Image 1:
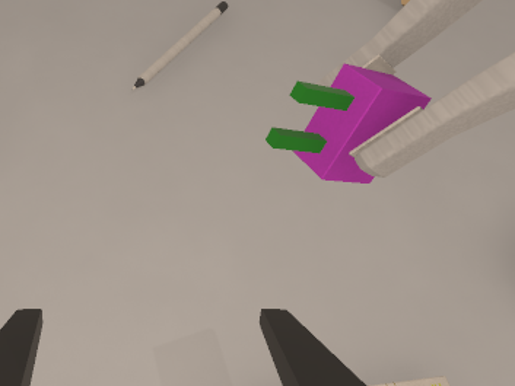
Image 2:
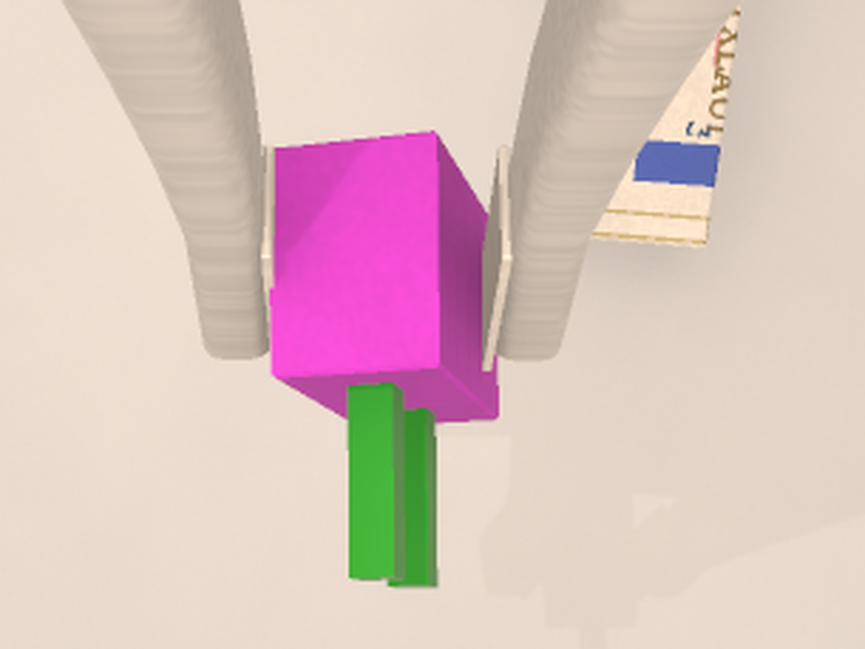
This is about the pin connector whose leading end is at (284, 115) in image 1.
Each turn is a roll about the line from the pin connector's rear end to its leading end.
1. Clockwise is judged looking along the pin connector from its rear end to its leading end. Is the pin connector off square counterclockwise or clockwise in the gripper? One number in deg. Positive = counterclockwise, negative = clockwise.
-16
